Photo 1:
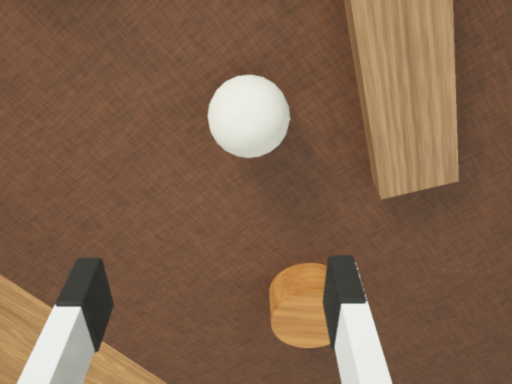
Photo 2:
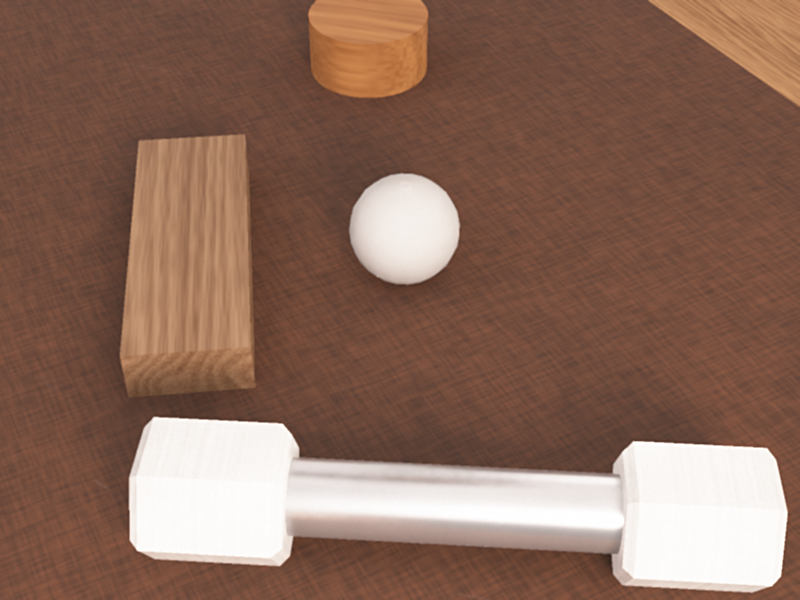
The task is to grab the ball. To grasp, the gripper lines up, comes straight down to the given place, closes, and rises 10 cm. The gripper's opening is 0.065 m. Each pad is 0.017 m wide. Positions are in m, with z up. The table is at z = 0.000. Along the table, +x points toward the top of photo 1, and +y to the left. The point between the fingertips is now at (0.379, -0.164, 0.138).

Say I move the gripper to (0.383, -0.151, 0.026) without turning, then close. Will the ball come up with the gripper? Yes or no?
No
